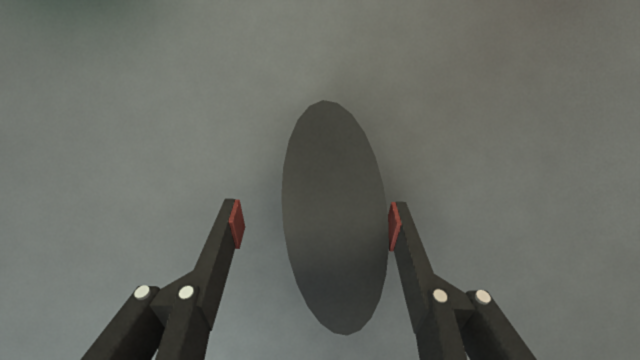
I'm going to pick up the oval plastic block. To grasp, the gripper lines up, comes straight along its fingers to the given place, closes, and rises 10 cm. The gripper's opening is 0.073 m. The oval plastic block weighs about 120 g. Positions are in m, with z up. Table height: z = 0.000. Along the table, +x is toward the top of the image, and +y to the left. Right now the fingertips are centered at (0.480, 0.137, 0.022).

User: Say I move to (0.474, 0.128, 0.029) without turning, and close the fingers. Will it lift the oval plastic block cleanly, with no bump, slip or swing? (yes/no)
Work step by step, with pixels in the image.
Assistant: Open fingertips: (258, 229) and (409, 231)
Their height above the table: 0.029 m
Way in: clear.
The fingers overlap it by 0.010 m from their tips.
Width at the pads: 0.049 m
Once gripped, the pads press on it head-on.
Weight: about 120 g
Center of mass: (333, 215)
The pads can hold that.
Answer: yes
